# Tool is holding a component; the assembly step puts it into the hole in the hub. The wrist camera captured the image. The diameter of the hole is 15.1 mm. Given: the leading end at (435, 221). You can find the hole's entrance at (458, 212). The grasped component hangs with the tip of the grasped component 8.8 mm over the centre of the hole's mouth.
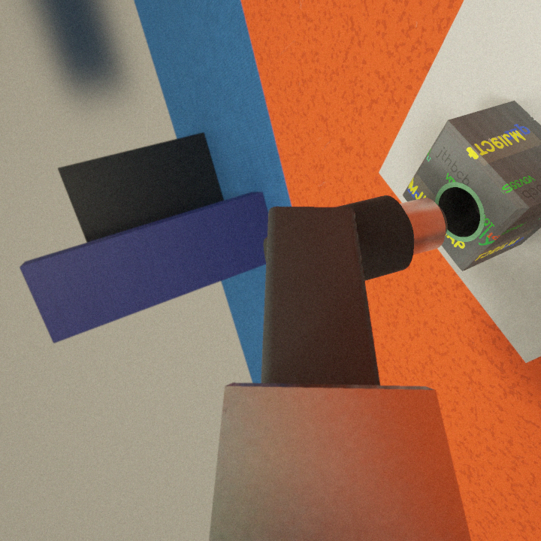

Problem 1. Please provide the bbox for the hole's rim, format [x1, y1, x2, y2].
[438, 187, 480, 237]
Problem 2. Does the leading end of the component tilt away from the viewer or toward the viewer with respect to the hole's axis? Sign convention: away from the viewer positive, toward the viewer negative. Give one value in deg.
-7
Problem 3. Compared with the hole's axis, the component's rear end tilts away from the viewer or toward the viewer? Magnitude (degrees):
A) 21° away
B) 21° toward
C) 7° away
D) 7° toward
C
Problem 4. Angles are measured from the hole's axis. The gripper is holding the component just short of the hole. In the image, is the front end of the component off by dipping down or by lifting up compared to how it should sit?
down
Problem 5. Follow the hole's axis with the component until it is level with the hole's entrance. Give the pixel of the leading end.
(458, 212)
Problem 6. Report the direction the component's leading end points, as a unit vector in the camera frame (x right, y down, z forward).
[0.95, -0.25, 0.20]
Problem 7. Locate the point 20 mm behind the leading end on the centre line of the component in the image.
(372, 238)
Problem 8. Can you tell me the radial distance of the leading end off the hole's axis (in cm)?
0.01 cm
